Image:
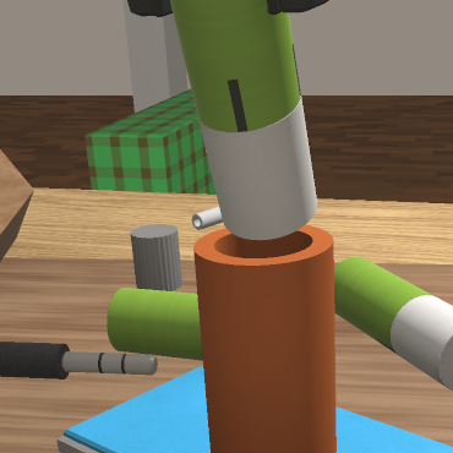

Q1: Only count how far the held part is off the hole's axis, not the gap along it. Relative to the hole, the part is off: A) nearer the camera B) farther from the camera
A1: A

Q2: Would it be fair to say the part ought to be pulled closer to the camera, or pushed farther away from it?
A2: pushed

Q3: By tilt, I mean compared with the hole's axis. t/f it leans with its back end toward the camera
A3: true

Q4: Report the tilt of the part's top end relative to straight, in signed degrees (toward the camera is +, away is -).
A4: +20°

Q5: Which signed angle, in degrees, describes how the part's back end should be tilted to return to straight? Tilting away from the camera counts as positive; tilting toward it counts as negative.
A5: +20°

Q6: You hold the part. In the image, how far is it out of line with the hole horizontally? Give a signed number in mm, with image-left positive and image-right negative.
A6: -1.8 mm

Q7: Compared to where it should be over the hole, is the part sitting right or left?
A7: right

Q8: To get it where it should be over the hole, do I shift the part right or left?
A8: left

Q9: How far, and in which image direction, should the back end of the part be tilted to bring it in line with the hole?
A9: 7° to the right

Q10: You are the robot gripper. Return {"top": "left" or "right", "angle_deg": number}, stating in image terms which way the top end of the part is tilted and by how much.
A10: {"top": "left", "angle_deg": 7}
